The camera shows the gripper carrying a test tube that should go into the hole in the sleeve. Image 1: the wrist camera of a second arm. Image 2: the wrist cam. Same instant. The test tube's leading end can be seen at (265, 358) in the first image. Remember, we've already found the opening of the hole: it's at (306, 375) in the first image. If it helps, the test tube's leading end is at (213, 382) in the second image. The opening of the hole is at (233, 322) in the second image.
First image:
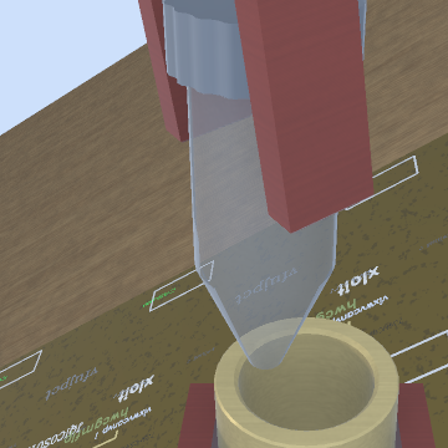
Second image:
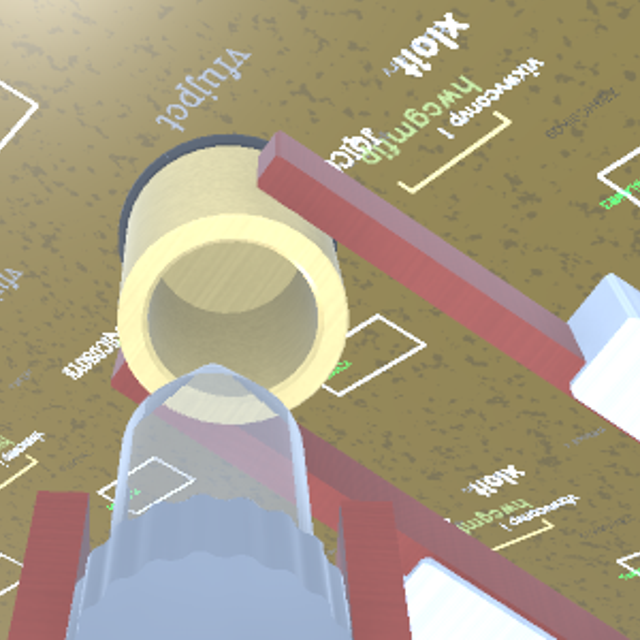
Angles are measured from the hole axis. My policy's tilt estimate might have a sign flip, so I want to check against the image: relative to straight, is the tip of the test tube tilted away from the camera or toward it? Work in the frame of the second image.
The tip is tilted away from the camera.

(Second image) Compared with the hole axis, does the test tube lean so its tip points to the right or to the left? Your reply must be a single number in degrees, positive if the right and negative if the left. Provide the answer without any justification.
1

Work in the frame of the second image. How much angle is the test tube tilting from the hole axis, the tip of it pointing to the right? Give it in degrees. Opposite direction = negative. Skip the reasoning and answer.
1

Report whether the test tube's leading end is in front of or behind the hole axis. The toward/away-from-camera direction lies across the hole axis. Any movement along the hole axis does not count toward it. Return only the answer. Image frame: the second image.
behind

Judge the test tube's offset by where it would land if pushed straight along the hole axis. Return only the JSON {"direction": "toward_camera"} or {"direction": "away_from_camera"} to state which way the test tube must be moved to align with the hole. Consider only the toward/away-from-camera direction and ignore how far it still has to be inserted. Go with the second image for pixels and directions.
{"direction": "toward_camera"}
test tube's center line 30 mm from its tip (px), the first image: (265, 219)
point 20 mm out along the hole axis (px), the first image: (306, 290)
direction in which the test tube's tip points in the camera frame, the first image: [-0.02, 0.91, 0.42]
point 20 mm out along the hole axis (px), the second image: (237, 386)
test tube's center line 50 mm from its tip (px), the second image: (211, 575)
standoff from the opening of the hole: 6 mm
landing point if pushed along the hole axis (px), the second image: (212, 365)
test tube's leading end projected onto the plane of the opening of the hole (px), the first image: (266, 380)

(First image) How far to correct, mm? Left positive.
-8 mm

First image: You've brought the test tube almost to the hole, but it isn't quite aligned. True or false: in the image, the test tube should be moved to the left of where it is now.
False
